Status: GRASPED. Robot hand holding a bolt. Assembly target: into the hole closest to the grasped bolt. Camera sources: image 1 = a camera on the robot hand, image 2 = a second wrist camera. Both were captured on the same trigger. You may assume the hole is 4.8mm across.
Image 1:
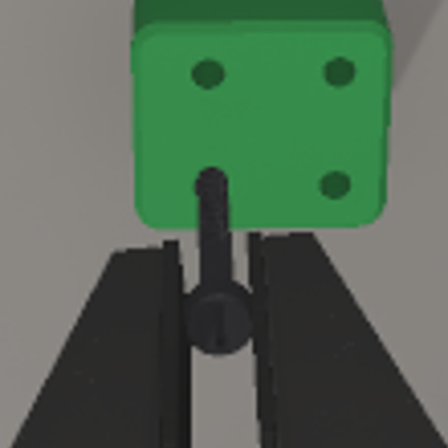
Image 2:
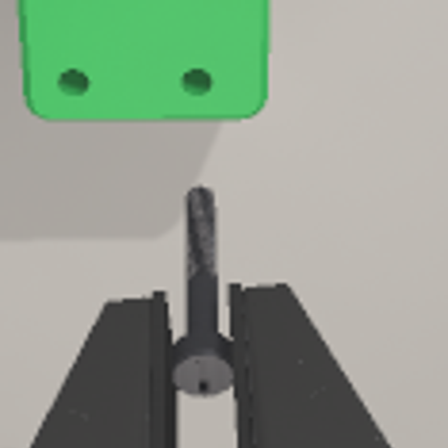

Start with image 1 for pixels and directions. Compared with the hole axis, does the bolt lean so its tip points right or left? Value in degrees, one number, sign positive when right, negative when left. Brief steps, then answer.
Tip at (211, 180)
30 mm back along its center line: (218, 312)
If it were straight, that would be at (217, 325)
The difference has a component of 1.9 px right
At about 9.36 px/mm, that's 1.9 / 9.36 = 0.2 mm
Its tail end leans asin(0.2 / 30) = 0° that way
Answer: 0
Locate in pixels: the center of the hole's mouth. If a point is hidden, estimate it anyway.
(208, 74)
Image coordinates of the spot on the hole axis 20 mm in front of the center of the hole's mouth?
(211, 144)
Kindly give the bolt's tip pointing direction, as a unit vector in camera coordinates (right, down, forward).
[-0.05, -0.36, 0.93]
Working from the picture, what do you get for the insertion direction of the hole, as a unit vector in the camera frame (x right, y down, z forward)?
[-0.04, -0.41, 0.91]
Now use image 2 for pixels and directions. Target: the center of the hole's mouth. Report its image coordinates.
(196, 82)
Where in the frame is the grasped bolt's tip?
(200, 197)
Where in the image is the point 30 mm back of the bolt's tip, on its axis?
(203, 358)
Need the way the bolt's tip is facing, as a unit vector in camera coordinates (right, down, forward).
[-0.02, -0.55, 0.83]
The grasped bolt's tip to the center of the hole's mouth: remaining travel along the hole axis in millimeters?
29.6 mm
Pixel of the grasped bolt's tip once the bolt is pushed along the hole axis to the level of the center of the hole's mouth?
(197, 84)
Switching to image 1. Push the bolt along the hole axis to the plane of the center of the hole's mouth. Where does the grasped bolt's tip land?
(207, 72)
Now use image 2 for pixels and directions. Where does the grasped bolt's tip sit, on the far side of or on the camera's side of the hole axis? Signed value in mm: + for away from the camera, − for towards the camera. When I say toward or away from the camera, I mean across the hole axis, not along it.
0.3
